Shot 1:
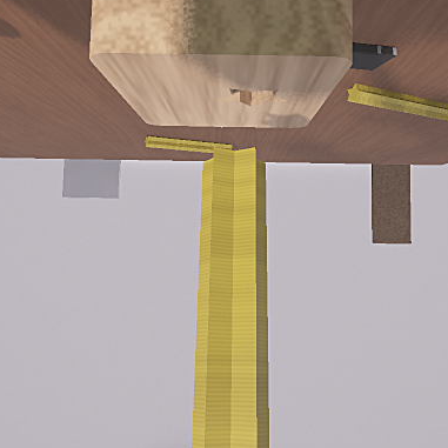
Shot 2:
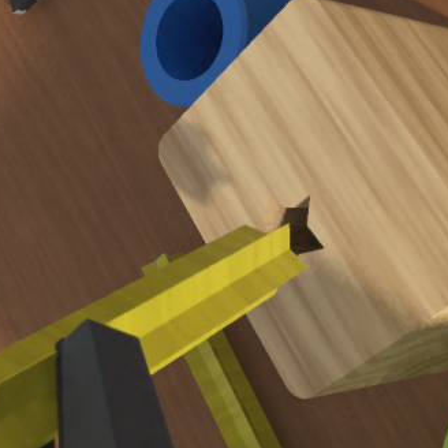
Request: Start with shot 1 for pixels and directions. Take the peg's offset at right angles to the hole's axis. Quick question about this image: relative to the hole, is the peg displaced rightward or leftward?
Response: It's displaced leftward.

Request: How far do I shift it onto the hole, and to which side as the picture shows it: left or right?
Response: 2.7 mm to the right

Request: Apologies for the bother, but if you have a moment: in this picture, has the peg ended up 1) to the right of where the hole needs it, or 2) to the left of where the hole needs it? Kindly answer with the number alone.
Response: 2

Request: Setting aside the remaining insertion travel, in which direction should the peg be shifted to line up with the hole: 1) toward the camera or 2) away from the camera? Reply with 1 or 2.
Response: 2

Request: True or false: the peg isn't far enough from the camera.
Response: True

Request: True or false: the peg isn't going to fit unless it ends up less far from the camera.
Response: False

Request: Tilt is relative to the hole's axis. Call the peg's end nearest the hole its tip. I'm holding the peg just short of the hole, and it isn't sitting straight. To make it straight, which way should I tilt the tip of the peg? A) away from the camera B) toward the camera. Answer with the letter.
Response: B
